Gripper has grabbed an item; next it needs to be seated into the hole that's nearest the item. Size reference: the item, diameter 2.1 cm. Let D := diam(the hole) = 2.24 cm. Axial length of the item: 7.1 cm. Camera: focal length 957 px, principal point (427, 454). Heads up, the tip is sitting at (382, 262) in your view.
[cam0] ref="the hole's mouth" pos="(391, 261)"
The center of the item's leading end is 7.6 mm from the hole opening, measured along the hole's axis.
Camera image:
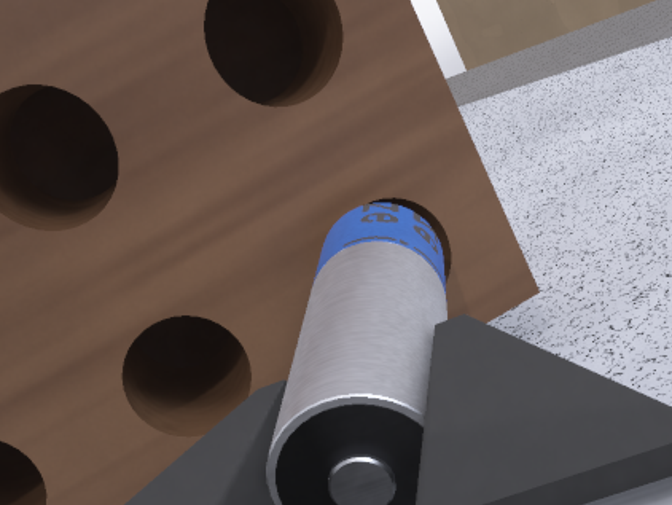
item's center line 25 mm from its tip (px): (377, 319)
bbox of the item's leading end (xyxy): [321, 202, 443, 319]
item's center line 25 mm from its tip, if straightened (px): (418, 290)
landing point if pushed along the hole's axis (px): (373, 255)

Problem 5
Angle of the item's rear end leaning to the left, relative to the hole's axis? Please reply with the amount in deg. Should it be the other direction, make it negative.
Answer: 14

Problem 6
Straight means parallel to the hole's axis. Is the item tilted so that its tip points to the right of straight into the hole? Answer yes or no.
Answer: yes

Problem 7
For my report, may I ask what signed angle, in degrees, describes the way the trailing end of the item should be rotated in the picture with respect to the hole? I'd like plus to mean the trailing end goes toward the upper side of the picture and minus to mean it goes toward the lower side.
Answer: +10°

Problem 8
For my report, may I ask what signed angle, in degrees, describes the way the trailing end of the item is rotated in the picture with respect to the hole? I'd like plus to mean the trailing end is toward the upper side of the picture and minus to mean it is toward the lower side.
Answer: -10°

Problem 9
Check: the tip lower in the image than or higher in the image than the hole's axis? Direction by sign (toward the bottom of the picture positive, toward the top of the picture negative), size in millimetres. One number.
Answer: -1.2

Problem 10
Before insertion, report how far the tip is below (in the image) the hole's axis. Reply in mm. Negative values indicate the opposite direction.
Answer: -1.2
